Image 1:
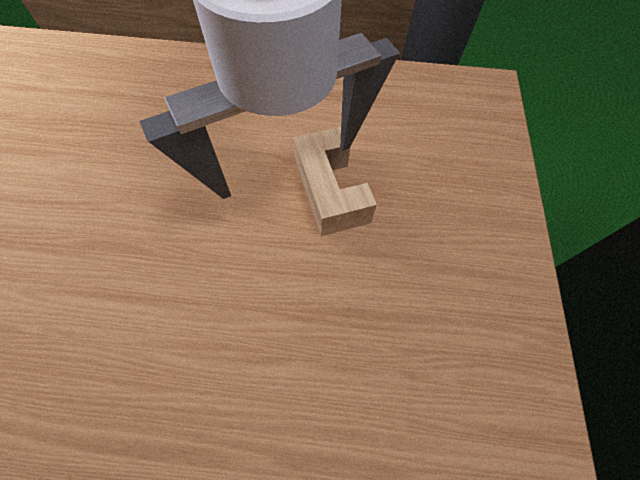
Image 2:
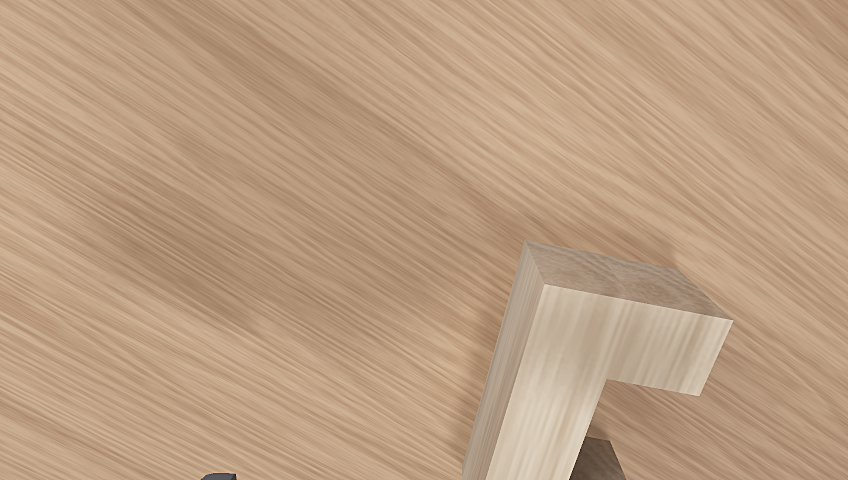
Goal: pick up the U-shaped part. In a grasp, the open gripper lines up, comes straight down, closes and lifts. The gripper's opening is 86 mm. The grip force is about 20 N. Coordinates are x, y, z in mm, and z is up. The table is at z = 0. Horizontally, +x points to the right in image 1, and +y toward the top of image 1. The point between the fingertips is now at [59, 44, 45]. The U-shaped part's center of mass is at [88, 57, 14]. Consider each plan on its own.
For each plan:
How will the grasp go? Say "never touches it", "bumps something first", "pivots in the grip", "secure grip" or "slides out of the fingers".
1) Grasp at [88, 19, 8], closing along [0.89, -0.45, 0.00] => slides out of the fingers
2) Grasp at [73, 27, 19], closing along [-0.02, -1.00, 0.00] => bumps something first
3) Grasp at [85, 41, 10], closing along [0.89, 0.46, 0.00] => secure grip
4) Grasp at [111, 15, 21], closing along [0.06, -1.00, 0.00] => secure grip
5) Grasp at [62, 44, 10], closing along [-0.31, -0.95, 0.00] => bumps something first
